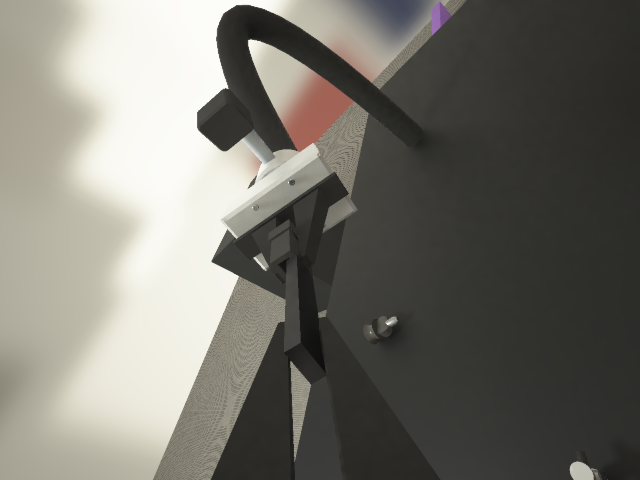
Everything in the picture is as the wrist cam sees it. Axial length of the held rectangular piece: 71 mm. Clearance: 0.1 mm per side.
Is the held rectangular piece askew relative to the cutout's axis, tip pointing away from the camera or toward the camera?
away
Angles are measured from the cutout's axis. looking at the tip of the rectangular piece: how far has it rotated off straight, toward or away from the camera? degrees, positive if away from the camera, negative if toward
+5.2°
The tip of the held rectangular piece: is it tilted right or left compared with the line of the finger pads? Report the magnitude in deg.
right, 1.1°
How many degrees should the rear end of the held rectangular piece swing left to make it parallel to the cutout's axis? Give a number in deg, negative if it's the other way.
-1.0
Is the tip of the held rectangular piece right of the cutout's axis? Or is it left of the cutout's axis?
right
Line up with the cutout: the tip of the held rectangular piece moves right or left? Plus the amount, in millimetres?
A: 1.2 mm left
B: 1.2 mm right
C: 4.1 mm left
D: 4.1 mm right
C
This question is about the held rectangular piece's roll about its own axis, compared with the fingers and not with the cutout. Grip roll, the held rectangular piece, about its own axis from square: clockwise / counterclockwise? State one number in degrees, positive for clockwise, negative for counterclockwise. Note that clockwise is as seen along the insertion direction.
-28.4
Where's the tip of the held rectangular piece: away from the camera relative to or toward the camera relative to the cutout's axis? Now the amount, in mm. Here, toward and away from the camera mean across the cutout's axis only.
toward, 2.6 mm
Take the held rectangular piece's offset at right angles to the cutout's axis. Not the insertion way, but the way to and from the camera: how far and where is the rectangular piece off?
2.6 mm too close to the camera
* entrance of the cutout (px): (292, 271)
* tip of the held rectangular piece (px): (299, 268)
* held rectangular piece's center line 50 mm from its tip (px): (303, 324)
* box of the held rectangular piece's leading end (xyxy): [286, 254, 312, 282]
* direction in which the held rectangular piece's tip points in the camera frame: [-0.09, -0.33, 0.94]
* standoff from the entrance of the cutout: 1.8 mm
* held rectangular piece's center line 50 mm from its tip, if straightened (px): (306, 333)
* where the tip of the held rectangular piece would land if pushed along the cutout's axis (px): (299, 266)
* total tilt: 5.3°
